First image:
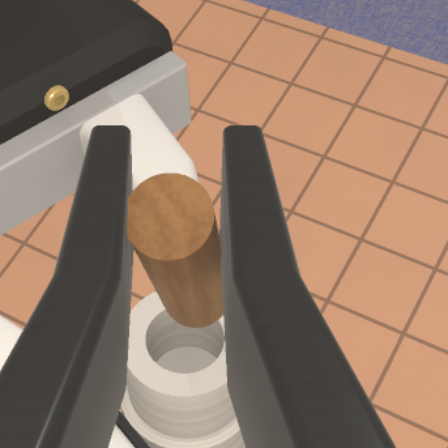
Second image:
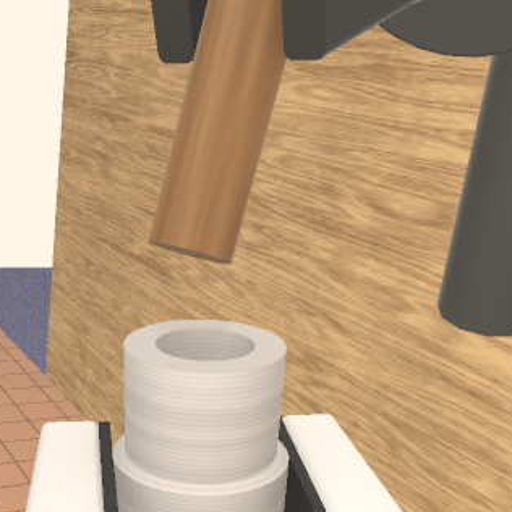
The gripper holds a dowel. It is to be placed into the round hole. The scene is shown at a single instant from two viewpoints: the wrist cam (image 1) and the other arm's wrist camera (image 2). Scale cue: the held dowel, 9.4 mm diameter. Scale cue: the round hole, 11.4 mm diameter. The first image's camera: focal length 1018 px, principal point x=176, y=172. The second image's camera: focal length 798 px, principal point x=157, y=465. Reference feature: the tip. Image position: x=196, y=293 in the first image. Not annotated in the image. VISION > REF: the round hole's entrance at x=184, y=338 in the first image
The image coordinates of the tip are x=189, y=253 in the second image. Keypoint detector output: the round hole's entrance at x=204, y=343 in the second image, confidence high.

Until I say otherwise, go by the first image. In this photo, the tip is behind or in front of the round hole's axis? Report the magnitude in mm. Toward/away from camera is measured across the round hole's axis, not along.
1 mm behind
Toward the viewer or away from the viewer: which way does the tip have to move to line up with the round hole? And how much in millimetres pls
1 mm toward
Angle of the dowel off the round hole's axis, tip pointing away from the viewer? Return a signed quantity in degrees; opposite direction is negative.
21
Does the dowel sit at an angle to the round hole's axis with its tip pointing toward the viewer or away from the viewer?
Away
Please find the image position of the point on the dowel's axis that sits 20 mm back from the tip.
x=183, y=257
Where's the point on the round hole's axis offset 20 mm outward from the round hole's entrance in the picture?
x=179, y=257
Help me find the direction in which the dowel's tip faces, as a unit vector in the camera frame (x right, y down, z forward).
[0.09, 0.33, 0.94]
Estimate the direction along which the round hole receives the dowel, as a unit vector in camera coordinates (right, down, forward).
[0.04, 0.65, 0.76]
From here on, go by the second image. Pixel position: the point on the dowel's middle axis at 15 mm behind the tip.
x=226, y=110
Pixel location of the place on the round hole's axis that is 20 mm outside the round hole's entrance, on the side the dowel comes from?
x=212, y=158
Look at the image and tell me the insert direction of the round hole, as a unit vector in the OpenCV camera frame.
[-0.01, 0.89, 0.46]
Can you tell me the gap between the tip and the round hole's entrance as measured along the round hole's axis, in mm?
10
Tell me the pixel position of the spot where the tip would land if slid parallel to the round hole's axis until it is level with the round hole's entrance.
x=186, y=342
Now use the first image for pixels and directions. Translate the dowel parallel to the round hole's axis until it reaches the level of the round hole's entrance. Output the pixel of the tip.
x=198, y=333
